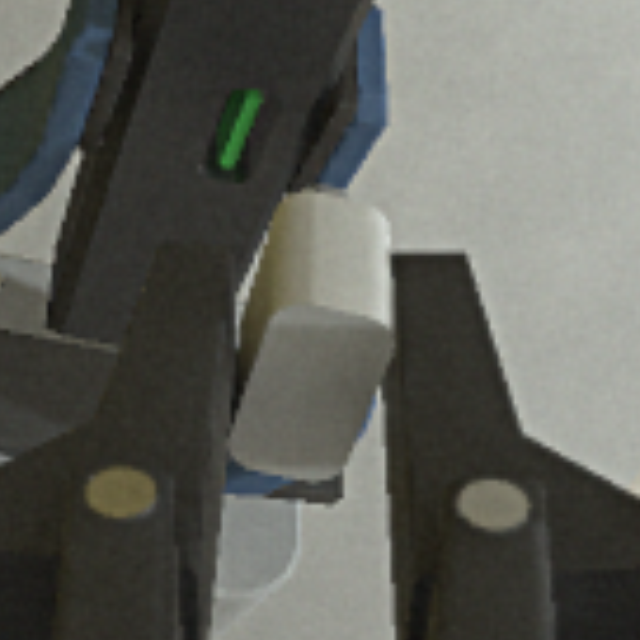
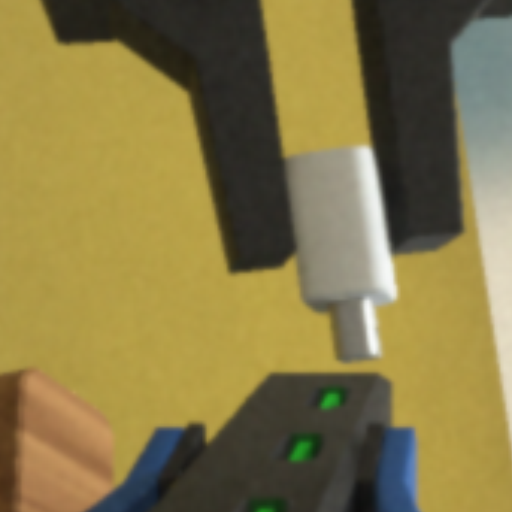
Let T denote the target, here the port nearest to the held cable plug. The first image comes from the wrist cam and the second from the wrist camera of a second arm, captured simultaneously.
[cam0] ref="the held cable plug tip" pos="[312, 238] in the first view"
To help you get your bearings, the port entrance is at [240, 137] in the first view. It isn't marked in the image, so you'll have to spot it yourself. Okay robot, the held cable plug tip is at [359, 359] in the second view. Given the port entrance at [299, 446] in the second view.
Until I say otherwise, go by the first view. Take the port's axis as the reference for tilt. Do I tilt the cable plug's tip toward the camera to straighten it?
Yes.
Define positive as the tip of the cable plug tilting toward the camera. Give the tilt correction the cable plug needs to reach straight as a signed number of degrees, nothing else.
15
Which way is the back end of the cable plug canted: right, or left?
It's canted left.
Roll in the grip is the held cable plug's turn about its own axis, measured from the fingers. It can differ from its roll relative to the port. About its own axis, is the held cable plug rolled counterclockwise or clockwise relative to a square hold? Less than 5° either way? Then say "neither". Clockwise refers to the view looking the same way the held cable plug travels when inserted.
clockwise
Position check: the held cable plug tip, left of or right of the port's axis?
right
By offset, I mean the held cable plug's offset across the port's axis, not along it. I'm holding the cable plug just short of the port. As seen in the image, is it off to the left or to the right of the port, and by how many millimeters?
To the right, 7.0 mm
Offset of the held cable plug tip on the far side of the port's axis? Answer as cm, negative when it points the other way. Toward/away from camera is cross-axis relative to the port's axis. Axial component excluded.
+0.37
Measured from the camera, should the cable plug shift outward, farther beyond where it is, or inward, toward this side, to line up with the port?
Inward
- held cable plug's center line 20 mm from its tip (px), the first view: [309, 364]
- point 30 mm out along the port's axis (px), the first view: [244, 369]
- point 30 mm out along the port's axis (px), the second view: [293, 208]
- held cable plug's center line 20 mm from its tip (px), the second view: [336, 201]
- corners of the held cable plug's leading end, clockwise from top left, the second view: [334, 360], [376, 354], [382, 358], [343, 364]
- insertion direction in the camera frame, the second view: [0.00, 0.99, 0.16]
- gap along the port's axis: 1.14 cm
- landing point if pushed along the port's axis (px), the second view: [360, 448]
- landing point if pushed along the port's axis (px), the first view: [307, 160]
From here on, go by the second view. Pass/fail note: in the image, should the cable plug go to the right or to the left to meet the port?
To the left
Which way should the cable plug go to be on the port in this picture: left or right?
left
